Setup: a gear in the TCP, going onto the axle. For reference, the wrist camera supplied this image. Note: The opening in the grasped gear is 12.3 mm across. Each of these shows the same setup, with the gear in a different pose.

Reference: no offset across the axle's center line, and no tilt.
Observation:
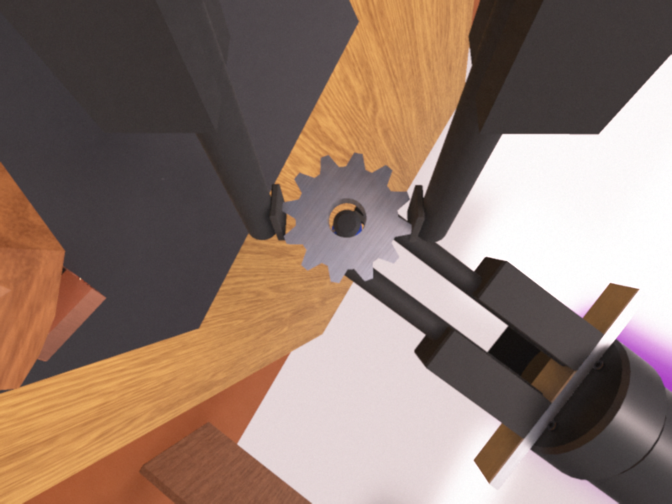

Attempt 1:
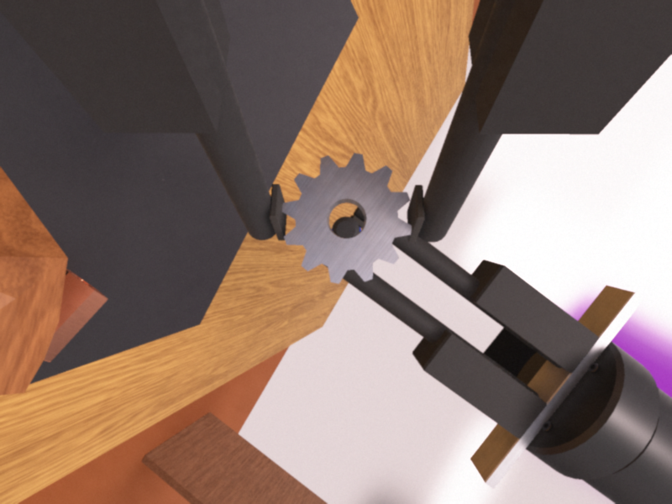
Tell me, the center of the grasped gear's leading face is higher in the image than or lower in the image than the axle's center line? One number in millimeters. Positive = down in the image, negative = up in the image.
-3
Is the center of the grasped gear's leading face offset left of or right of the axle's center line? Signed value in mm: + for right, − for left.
0
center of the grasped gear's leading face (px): [346, 220]
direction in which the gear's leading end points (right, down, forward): [0.03, -0.04, 1.00]

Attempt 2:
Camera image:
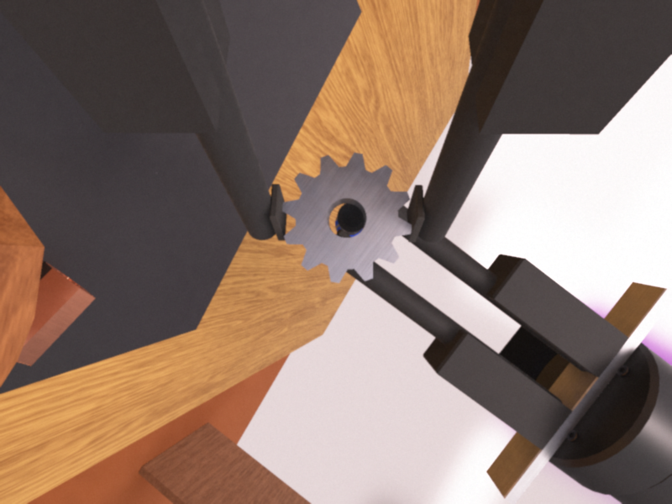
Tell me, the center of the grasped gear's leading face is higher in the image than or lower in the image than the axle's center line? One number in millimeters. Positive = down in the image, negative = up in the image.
2
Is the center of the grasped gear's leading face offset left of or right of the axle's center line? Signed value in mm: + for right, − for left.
-2
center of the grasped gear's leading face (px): [346, 221]
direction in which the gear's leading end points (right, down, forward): [0.03, -0.02, 1.00]

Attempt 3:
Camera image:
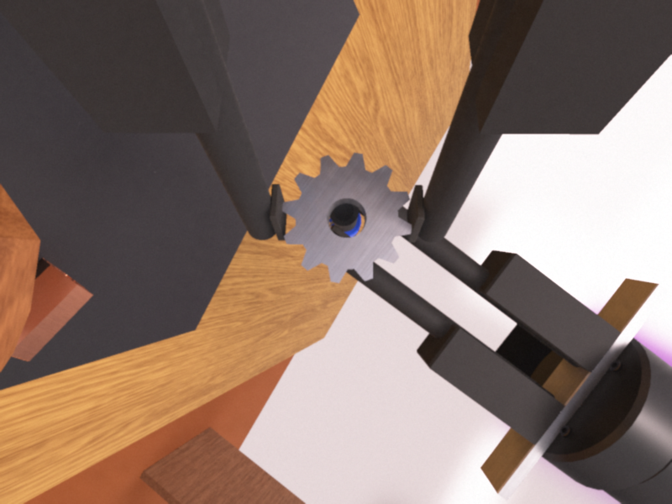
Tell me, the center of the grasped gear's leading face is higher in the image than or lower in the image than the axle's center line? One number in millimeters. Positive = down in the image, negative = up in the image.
4
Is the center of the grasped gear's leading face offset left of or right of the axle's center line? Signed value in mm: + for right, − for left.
1
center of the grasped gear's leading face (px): [346, 221]
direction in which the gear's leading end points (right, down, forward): [0.03, -0.02, 1.00]

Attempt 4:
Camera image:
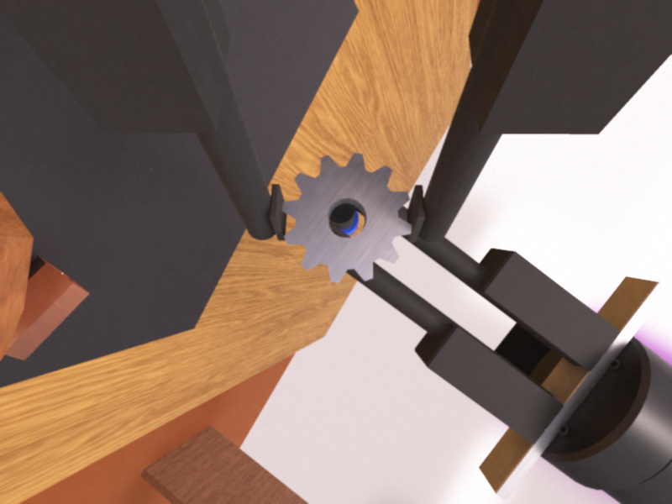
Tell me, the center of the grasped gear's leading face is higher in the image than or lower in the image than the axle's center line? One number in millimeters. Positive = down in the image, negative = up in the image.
5
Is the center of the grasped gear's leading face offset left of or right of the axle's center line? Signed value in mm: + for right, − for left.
2
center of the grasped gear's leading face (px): [346, 221]
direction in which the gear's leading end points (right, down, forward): [0.03, -0.02, 1.00]

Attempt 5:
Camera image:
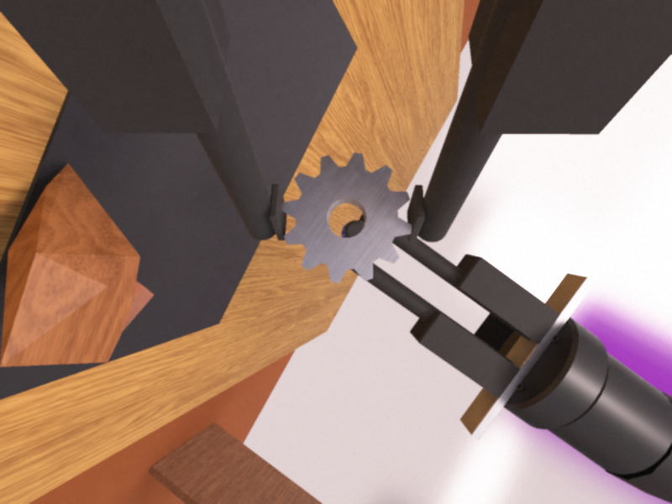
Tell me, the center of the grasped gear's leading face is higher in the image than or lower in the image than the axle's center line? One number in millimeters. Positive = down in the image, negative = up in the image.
-1
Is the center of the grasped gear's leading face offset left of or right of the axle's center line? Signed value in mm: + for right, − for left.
-4
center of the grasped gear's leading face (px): [346, 221]
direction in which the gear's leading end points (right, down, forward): [0.03, -0.02, 1.00]

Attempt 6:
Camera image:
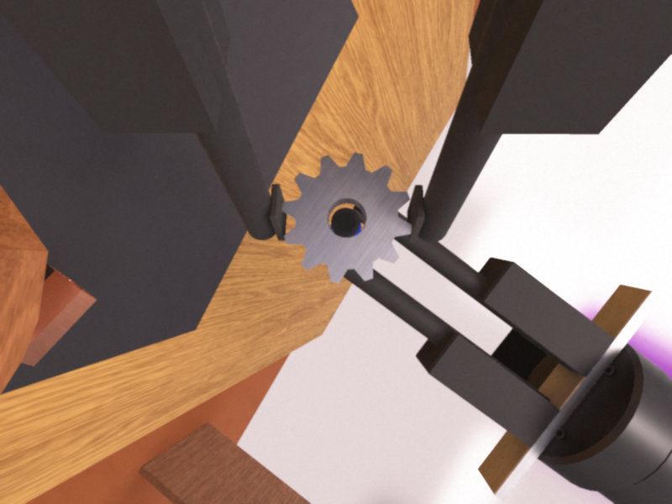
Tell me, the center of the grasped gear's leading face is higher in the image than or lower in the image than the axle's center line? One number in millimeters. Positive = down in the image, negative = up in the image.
0
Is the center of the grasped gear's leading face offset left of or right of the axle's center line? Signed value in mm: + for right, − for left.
0
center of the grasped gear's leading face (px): [346, 221]
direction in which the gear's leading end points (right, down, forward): [0.03, -0.02, 1.00]

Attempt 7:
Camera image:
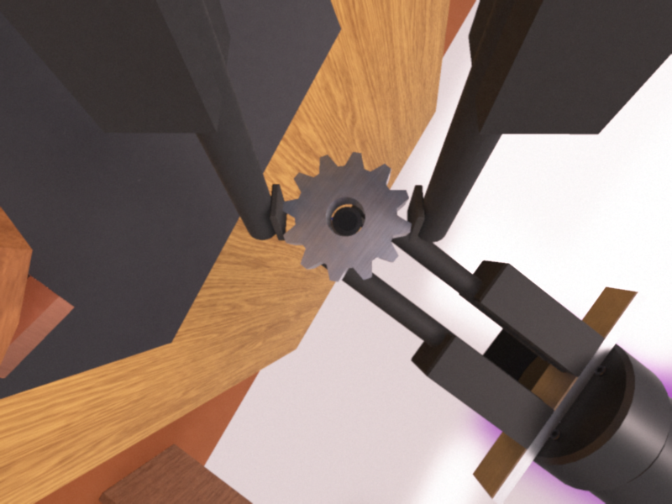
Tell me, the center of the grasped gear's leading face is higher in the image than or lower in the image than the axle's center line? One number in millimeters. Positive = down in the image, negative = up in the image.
1
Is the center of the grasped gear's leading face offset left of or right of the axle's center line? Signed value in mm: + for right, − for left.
0
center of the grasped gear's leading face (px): [348, 221]
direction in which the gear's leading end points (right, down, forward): [0.09, 0.02, 1.00]
